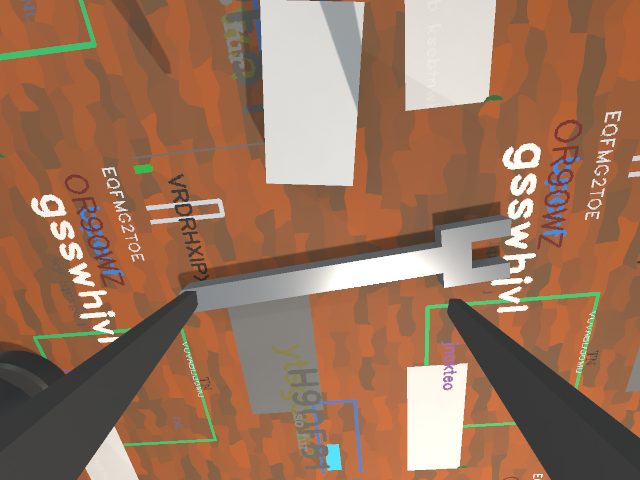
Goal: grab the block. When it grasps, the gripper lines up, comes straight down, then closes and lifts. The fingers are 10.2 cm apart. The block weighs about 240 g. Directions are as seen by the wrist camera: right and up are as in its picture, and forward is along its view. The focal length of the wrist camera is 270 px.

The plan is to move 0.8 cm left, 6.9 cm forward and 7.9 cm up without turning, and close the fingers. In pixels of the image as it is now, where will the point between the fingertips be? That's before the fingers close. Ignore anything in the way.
(309, 158)

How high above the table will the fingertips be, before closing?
3.4 cm

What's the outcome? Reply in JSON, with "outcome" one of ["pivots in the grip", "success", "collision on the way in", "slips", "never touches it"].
{"outcome": "success"}

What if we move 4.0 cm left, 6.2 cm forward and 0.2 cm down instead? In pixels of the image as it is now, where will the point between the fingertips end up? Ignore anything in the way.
(259, 281)

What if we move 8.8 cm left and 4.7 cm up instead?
(104, 184)

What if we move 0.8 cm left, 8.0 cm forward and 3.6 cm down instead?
(310, 326)

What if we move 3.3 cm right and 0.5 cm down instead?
(403, 315)

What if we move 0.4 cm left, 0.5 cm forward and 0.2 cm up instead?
(311, 294)

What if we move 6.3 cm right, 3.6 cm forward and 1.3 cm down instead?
(438, 309)

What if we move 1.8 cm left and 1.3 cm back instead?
(272, 309)
